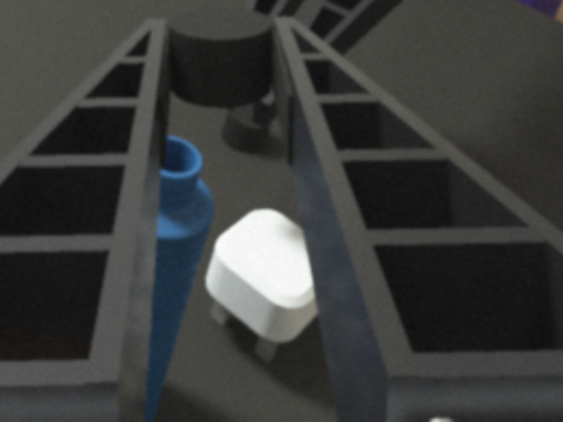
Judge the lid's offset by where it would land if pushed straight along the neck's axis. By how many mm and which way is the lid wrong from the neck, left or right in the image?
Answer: 8.0 mm right
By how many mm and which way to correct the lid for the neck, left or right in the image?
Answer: 8.0 mm left
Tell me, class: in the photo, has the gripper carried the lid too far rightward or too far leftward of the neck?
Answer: It has carried it too far rightward.
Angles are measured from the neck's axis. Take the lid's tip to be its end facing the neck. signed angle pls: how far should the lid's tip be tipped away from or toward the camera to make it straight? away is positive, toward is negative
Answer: +9°
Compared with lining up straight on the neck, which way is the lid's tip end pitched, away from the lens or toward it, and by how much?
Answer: Toward the lens, 9°
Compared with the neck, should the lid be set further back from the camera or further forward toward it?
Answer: Further back
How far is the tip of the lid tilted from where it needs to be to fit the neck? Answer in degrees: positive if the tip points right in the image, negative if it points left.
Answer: +15°
